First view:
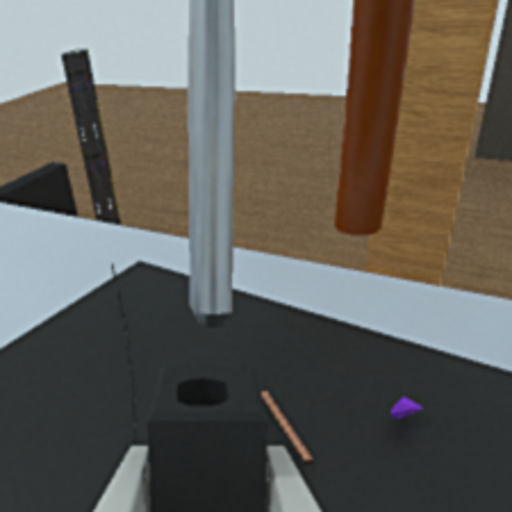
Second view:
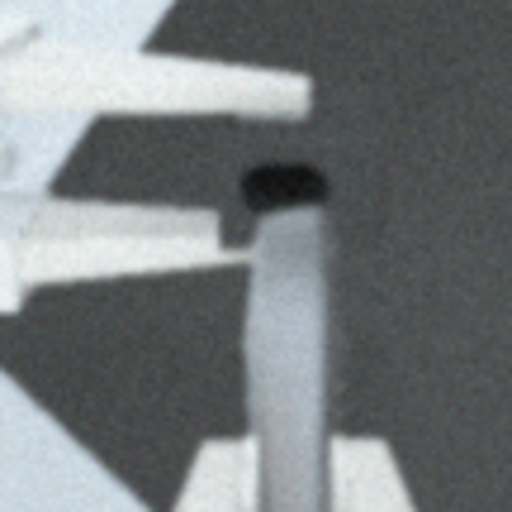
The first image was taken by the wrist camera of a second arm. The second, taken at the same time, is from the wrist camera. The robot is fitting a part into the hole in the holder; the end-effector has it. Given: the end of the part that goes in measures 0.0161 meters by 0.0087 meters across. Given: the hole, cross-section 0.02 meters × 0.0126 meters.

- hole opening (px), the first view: (202,391)
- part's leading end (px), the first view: (210,323)
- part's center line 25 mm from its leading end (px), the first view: (210,215)
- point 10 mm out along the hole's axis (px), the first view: (202,352)
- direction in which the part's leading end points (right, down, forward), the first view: [0.00, 0.96, 0.29]
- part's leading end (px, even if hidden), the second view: (294,224)
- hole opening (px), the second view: (284,190)
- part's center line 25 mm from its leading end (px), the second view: (294,268)
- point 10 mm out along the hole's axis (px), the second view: (283,205)
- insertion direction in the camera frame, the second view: [-0.05, -0.35, 0.94]
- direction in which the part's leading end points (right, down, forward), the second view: [-0.05, -0.35, 0.94]
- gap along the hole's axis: 17 mm
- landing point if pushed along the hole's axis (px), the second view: (294,199)
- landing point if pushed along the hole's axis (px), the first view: (210,388)

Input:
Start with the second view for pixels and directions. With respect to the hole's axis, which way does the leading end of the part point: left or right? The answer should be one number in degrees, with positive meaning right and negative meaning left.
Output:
0

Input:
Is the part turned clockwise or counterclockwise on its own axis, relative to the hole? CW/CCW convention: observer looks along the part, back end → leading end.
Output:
counterclockwise

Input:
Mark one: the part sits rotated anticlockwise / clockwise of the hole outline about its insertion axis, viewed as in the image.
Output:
anticlockwise

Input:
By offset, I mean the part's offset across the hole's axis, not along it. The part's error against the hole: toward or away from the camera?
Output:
Away

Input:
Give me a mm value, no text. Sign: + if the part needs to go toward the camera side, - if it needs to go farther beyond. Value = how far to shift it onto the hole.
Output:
2

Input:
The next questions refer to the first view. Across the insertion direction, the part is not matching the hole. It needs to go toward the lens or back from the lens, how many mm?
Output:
Toward the lens, 2 mm.
